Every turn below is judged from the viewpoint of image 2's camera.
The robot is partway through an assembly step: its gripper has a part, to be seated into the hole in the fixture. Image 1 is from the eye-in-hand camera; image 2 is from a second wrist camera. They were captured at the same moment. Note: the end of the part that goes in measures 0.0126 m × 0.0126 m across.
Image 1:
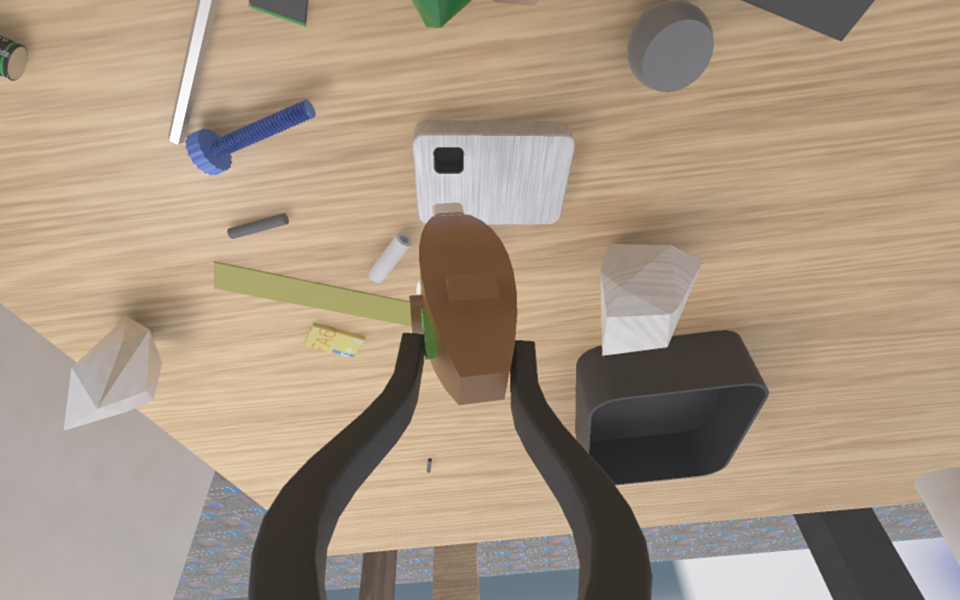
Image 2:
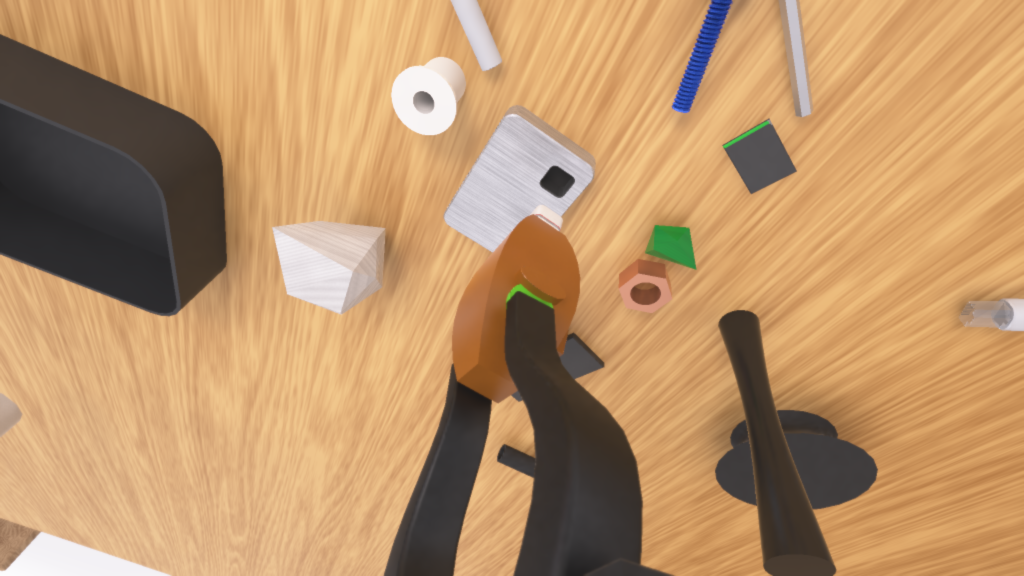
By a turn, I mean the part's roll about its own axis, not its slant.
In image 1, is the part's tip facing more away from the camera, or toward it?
Away
